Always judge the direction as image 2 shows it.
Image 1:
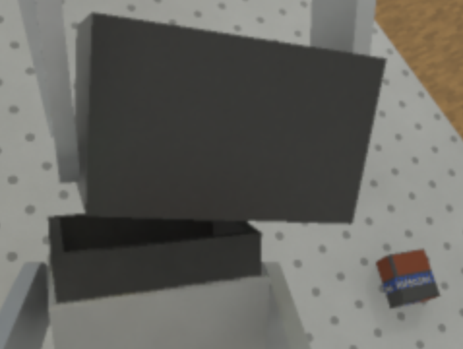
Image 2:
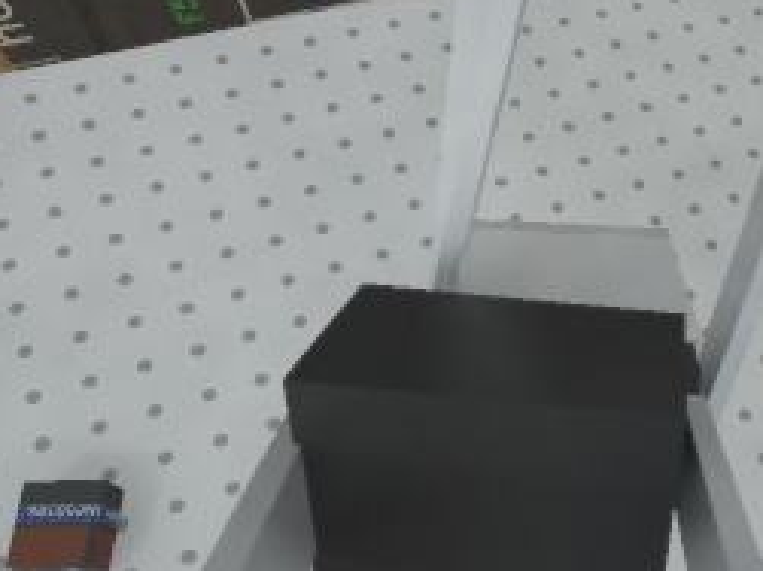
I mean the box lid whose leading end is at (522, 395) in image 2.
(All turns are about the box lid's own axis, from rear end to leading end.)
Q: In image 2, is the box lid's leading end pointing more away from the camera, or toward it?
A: Away
